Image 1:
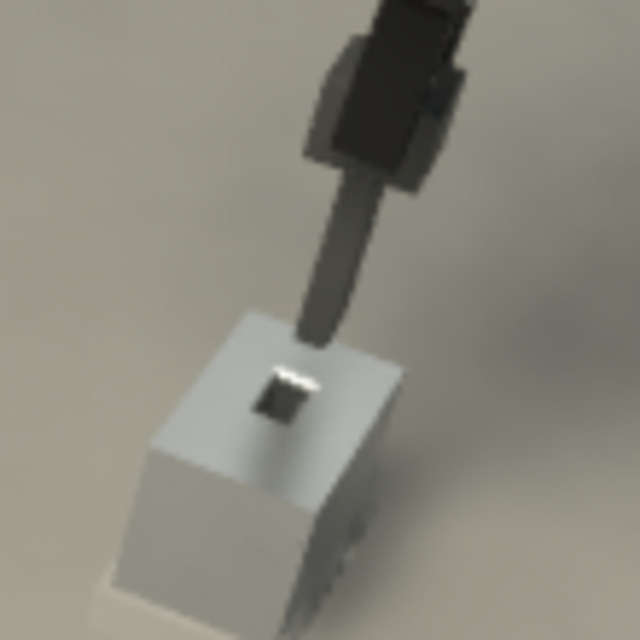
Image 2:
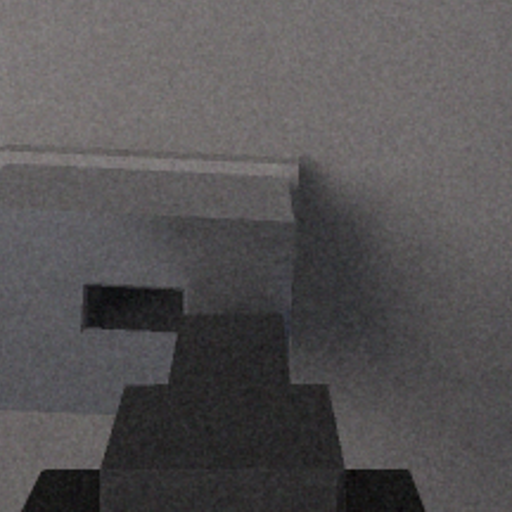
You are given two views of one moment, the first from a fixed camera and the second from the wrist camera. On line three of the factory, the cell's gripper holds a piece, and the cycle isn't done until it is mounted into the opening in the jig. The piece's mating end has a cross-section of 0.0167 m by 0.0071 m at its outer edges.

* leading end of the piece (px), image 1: (318, 329)
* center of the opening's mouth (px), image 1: (283, 397)
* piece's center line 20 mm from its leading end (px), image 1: (344, 245)
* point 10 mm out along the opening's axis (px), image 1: (296, 355)
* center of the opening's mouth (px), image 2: (134, 310)
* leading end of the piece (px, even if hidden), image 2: (231, 333)
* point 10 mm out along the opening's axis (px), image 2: (125, 335)
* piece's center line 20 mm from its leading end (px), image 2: (229, 393)
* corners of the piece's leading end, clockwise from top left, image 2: (188, 318), (275, 317), (275, 347), (188, 348)
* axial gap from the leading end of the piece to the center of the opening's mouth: 7.3 mm
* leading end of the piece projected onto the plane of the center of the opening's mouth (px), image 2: (232, 315)
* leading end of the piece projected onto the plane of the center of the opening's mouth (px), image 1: (309, 359)
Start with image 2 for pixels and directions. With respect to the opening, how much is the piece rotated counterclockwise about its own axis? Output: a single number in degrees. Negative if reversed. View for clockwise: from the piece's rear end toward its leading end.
3
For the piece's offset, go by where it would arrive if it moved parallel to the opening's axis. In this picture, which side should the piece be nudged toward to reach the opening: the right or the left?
It should be nudged toward the left.
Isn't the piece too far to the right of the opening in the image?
Yes
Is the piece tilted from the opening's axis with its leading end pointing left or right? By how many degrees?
1° left
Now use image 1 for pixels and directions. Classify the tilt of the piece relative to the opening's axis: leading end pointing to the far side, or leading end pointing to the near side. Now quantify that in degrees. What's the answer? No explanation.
0°
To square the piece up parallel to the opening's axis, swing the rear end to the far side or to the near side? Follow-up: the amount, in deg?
0°
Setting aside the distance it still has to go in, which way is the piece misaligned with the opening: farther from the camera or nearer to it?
Farther
